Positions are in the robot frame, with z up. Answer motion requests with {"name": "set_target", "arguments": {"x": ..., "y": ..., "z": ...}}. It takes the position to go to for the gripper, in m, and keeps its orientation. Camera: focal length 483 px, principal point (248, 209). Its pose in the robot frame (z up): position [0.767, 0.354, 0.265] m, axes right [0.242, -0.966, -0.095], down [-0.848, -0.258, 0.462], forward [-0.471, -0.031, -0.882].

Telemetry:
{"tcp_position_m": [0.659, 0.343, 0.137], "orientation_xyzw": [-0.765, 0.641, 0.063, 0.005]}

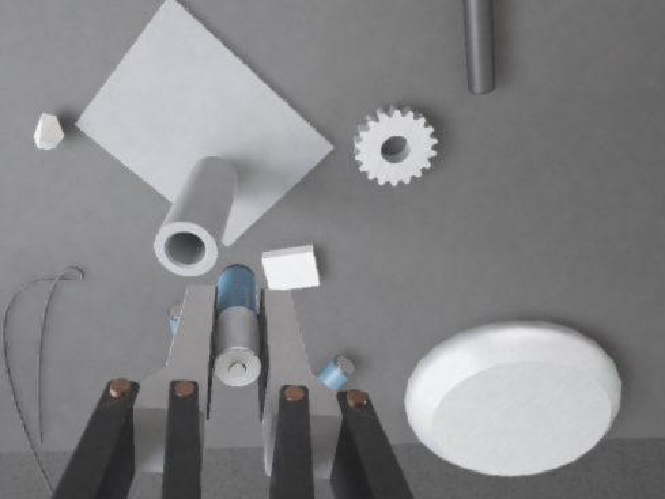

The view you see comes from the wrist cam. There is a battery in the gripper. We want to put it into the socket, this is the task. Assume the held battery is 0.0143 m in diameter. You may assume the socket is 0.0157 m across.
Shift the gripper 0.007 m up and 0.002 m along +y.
{"name": "set_target", "arguments": {"x": 0.659, "y": 0.345, "z": 0.144}}
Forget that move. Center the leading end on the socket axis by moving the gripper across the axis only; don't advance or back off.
{"name": "set_target", "arguments": {"x": 0.661, "y": 0.365, "z": 0.137}}
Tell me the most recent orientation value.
[-0.765, 0.641, 0.063, 0.005]
